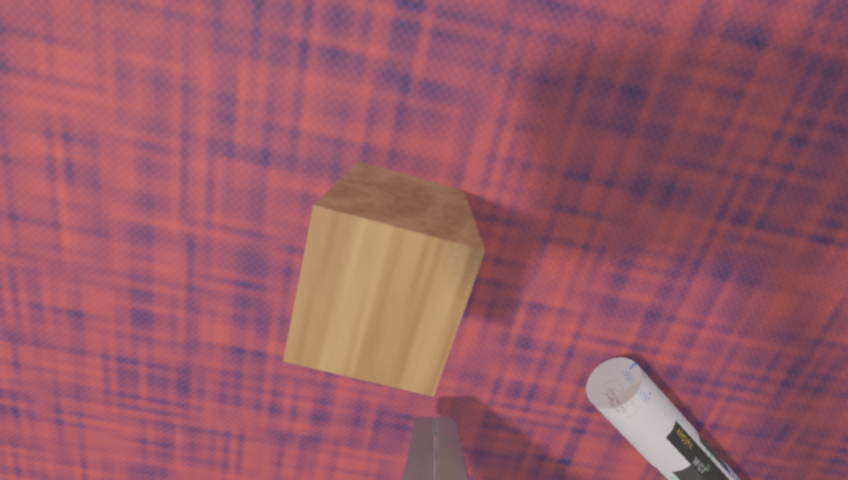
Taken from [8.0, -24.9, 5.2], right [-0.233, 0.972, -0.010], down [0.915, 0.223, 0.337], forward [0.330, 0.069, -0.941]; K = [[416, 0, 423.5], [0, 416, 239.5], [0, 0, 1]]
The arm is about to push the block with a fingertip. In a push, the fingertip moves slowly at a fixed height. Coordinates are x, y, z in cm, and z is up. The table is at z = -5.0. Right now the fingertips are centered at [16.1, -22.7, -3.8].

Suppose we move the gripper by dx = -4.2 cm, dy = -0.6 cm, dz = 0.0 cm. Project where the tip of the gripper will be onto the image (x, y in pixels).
[451, 278]

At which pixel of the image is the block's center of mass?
[389, 260]

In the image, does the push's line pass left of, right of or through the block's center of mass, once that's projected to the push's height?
Right of it

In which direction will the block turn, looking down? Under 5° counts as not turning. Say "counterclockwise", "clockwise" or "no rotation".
counterclockwise

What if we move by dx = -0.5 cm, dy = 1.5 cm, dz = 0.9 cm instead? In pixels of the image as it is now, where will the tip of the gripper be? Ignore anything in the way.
[496, 445]
